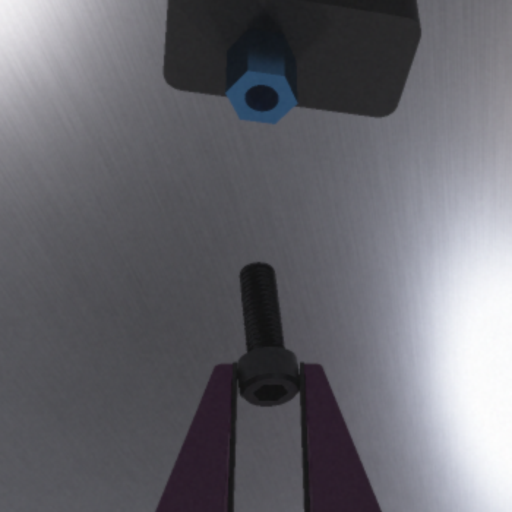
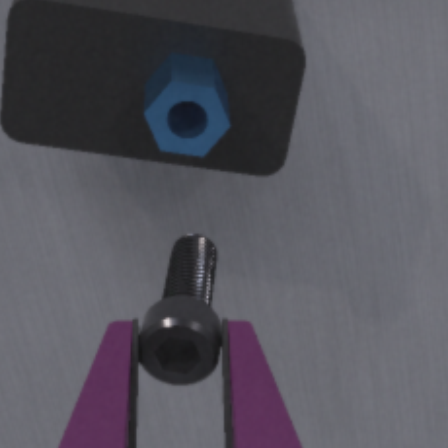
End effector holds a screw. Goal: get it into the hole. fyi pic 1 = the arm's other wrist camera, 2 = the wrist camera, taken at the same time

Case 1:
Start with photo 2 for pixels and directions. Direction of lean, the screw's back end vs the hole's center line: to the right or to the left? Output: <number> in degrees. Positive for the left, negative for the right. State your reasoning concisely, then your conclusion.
Tip at (194, 252)
20 mm back along its center line: (180, 340)
If it were straight, that would be at (196, 340)
The difference has a component of 16.2 px to the left
At about 8.79 px/mm, that's 16.2 / 8.79 = 1.8 mm
Its back end leans asin(1.8 / 20) = 5° that way, so its tip points to the right
=> +5
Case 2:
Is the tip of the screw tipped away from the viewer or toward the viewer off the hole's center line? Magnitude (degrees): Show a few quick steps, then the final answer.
If it were straight, the screw would be seen about 30° from end-on
It's seen about 30° from end-on
Its back end leans 30 - 30 = 0°
=> 0 degrees
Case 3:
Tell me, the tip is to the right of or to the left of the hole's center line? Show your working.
Tip at (194, 252), hole at (187, 119)
Gap along the axis ≈ 41.8 mm
Pushed straight in, it lands at (191, 118)
Its miss has a component of 4.3 px to the right
Scale that way ≈ 6.39 px/mm
Offset = 4.3 / 6.39 = 0.7 mm
=> right
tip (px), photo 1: (257, 272)
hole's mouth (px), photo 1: (261, 98)
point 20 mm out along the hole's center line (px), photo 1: (261, 175)
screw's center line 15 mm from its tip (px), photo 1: (265, 348)
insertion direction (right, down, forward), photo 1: [-0.06, -0.83, 0.56]
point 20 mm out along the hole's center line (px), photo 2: (188, 177)
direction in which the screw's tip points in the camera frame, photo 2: [0.00, -0.53, 0.85]
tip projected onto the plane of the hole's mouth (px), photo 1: (258, 99)
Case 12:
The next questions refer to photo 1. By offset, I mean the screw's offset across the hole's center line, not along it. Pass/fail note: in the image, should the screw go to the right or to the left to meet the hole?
To the right
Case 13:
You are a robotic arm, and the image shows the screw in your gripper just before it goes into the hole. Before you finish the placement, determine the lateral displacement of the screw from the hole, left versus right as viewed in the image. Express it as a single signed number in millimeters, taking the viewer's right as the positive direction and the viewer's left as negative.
-0.7 mm
